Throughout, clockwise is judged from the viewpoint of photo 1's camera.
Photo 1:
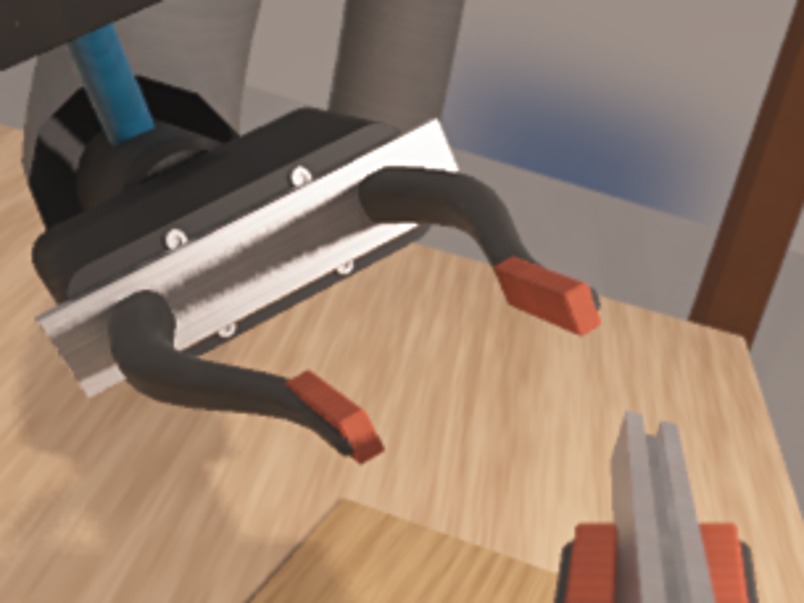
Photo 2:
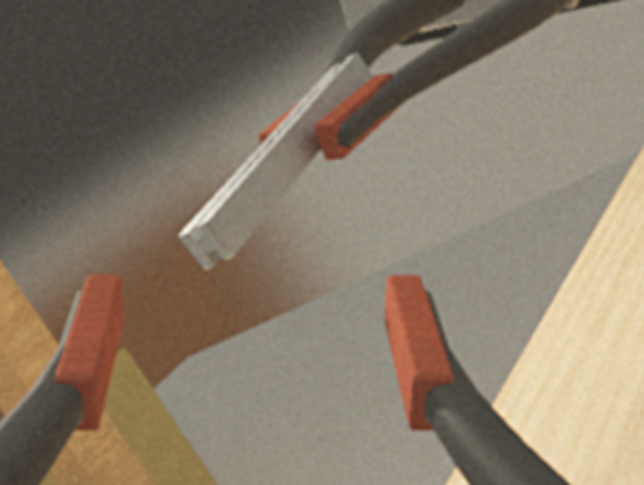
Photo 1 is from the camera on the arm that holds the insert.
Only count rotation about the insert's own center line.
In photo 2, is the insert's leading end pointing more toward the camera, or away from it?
Toward

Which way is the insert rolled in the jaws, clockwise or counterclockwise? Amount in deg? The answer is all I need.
Clockwise, 17.4°
